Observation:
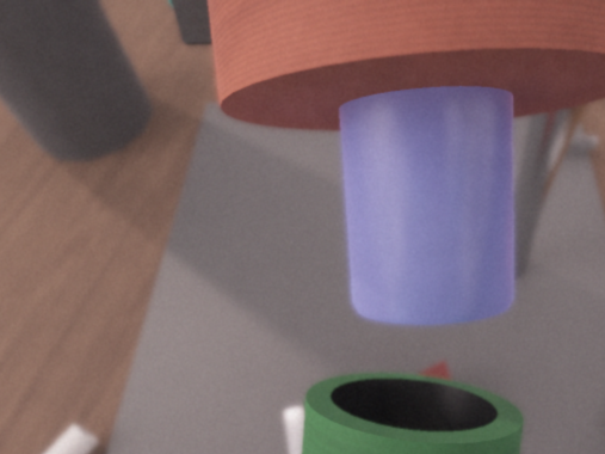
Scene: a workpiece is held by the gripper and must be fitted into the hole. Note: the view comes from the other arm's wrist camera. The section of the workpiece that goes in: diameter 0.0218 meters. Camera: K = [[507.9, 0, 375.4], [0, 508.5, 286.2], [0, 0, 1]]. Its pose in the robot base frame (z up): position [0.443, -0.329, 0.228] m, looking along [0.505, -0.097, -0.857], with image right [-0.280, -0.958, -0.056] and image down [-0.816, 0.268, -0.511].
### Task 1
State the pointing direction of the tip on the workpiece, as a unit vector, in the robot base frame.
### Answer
[-0.73, 0.19, -0.66]
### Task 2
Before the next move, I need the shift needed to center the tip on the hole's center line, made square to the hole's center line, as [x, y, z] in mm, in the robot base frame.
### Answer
[-1.1, 1.9, 2.6]
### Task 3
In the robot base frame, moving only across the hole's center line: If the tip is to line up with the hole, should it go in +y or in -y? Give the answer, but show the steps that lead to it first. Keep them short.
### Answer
Move right ≈ -1.4 mm, along [-0.41, -0.91, -0.01]
Move away from the camera ≈ -3.2 mm, along [0.53, -0.22, -0.82]
y: -1.4 × -0.91 + -3.2 × -0.22 = 2.0 mm
Answer: +y
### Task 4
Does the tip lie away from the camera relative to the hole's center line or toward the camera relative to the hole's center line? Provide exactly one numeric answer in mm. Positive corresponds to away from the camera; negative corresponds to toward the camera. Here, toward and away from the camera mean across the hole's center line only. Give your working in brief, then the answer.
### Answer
Tip at [432, 305], hole at [413, 400]
Gap along the axis ≈ 12.6 mm
Pushed straight in, it lands at [423, 395]
Its miss has a component of 6.9 px away from the camera
Scale that way ≈ 2.15 px/mm
Offset = 6.9 / 2.15 = 3.2 mm
Answer: 3.2
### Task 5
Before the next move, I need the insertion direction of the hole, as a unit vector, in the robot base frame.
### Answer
[-0.74, 0.34, -0.57]
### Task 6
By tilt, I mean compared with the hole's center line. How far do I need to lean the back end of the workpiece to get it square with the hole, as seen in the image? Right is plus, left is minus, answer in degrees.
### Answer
8°
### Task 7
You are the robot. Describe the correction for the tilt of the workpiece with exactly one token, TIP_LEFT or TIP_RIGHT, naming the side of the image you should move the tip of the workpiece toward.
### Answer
TIP_LEFT
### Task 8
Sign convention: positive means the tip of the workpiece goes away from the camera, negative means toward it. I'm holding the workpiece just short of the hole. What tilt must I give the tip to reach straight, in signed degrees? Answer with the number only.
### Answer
-7
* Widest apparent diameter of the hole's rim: 168 px
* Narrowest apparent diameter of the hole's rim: 51 px
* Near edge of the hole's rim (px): [409, 429]
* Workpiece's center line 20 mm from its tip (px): [426, 154]
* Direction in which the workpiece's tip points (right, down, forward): [0.06, 0.98, 0.18]
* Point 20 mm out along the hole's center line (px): [427, 250]
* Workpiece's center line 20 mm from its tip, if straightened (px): [446, 156]
